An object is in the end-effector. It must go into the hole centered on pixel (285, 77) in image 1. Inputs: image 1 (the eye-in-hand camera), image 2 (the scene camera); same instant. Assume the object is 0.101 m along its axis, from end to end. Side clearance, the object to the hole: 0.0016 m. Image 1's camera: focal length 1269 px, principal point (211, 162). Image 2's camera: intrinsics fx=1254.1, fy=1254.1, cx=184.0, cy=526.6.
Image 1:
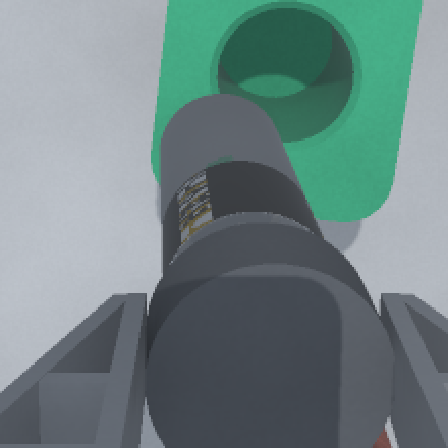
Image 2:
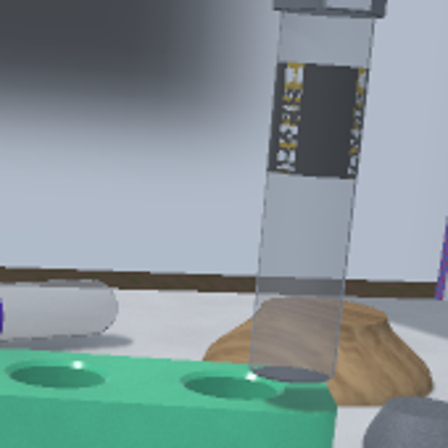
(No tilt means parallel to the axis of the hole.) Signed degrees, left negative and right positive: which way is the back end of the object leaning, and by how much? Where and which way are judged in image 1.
+3°
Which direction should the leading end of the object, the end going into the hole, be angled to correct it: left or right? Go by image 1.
right
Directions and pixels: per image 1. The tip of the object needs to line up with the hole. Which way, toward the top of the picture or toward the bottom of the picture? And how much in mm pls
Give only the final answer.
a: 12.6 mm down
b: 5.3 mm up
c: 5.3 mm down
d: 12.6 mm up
d
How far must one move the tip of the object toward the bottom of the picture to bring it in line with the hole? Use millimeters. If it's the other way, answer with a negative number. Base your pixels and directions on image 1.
-12.6
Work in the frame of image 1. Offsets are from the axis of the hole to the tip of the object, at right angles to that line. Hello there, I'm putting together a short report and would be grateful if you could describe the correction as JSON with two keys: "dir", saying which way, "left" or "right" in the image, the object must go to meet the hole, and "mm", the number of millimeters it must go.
{"dir": "right", "mm": 12.2}
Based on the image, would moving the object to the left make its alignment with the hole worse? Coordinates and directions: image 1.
Yes
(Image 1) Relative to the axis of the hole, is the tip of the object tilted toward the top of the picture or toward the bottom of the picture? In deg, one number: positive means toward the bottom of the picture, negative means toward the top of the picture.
0
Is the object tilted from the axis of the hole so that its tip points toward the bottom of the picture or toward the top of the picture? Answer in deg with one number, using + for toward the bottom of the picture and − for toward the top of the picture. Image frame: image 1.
0
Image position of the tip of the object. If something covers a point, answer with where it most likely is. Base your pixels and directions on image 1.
(220, 152)
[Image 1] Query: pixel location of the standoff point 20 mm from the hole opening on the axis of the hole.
(292, 98)
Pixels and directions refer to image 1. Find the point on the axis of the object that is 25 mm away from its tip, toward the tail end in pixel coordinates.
(228, 188)
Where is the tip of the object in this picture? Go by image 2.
(291, 374)
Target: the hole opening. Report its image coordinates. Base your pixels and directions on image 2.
(232, 384)
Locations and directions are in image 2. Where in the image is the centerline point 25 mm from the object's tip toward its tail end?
(301, 277)
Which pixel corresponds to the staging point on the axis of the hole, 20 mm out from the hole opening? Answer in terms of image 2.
(239, 310)
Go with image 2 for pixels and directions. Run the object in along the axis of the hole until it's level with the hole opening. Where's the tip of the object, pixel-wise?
(288, 399)
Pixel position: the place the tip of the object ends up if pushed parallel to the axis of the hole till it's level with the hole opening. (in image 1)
(219, 143)
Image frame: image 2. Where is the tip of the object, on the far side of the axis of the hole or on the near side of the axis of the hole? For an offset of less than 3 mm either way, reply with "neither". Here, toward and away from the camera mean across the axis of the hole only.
Near side
